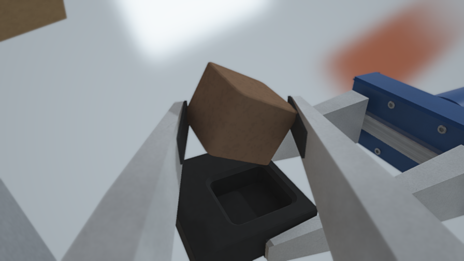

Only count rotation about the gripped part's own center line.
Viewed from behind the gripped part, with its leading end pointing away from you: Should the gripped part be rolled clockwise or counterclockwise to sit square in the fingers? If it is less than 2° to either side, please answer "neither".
Clockwise

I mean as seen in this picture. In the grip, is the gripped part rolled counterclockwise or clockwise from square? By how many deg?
Counterclockwise, 26°

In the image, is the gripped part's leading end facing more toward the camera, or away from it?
Away
